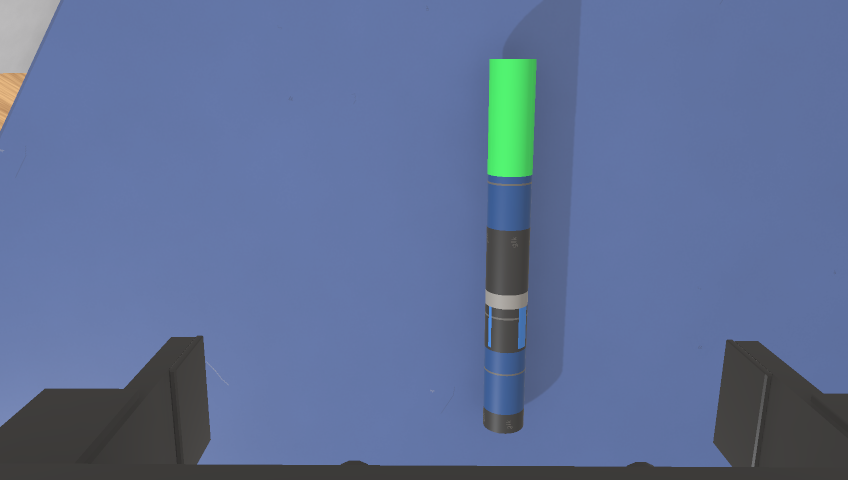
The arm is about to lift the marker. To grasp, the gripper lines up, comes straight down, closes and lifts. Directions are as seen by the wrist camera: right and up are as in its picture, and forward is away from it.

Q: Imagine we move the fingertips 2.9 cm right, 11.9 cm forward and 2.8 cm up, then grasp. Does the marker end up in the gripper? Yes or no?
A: Yes
